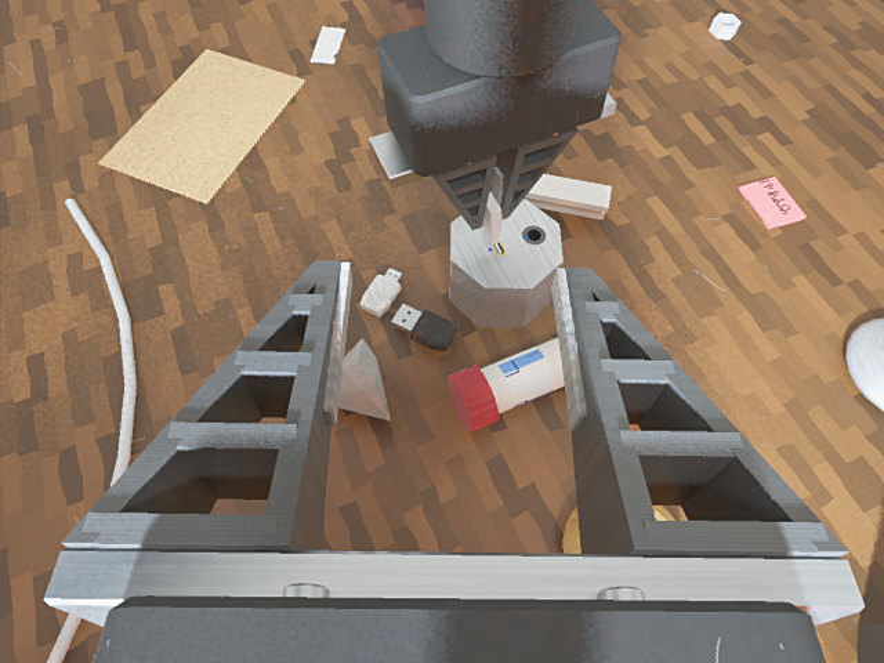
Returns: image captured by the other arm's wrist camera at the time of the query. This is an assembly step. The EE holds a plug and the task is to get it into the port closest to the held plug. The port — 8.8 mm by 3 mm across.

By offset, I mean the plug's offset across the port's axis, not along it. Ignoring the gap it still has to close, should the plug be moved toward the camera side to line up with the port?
No
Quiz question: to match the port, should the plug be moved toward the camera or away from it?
Away from it
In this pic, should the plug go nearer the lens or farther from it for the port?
Farther
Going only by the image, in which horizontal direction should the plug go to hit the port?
Rightward
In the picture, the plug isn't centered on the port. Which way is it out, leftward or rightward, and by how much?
Leftward, 4.9 mm
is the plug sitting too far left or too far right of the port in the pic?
too far left
